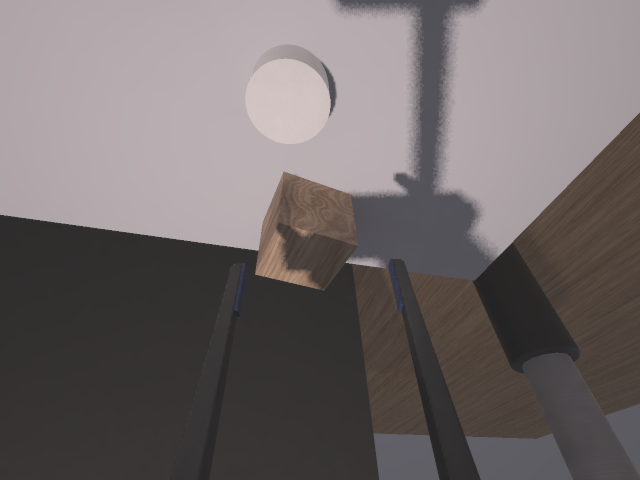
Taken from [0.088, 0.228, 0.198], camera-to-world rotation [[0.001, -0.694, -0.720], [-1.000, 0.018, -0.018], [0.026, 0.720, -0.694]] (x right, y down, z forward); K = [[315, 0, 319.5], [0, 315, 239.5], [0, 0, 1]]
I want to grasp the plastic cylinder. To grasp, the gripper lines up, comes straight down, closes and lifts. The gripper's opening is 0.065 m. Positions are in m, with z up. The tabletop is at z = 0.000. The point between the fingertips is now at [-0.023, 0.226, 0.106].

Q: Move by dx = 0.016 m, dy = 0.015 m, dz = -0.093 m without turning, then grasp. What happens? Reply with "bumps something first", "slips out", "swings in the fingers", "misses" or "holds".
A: slips out

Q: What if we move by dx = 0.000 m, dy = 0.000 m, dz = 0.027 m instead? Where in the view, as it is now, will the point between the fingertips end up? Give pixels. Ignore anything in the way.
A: [319, 316]

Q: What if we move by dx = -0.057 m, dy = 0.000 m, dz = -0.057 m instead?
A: [316, 253]

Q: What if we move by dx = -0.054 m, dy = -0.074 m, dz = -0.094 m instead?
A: [408, 214]

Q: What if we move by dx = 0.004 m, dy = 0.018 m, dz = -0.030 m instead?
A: [281, 214]

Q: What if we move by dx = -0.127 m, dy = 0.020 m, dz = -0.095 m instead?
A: [294, 272]

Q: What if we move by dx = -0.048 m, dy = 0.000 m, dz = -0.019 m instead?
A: [317, 290]

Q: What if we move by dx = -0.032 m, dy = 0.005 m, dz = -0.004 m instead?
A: [308, 296]

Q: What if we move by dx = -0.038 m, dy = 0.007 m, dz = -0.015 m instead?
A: [305, 286]
